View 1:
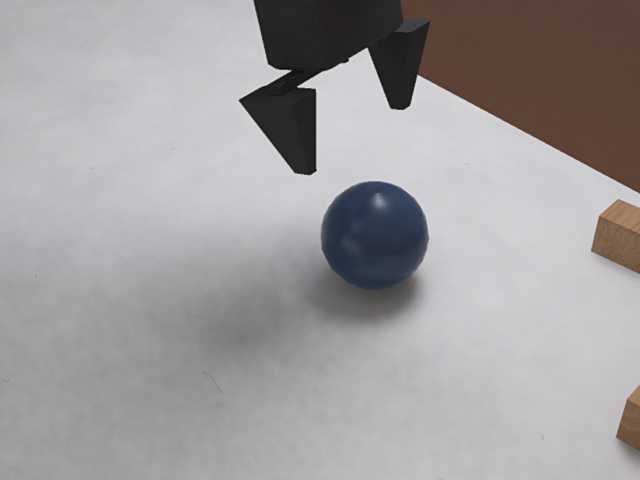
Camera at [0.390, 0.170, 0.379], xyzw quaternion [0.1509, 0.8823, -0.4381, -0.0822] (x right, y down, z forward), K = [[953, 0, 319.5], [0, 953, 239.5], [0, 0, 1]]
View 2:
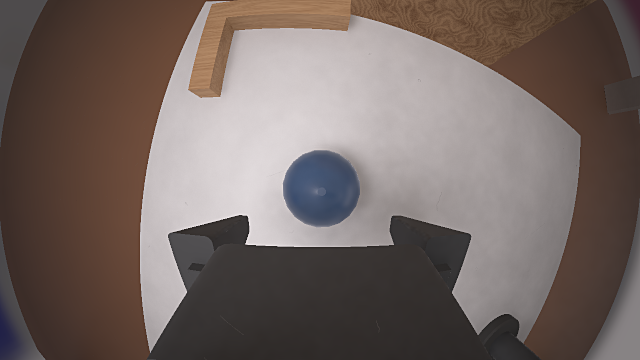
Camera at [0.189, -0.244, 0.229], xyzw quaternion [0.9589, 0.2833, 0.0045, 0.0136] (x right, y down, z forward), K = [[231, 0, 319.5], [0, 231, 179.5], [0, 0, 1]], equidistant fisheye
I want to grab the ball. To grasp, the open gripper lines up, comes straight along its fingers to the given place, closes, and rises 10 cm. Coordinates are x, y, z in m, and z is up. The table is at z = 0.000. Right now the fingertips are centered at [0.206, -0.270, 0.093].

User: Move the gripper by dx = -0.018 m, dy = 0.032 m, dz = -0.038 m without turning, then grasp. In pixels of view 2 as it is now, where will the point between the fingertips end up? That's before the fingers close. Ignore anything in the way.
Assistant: [323, 165]

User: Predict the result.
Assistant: It slips out of the fingers as they lift.

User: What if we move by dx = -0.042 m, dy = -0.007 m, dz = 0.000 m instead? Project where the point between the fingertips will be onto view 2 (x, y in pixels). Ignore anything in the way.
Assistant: [254, 196]

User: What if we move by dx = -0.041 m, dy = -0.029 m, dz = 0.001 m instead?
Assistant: [238, 227]

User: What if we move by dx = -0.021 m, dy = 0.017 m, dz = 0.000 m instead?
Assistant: [304, 181]
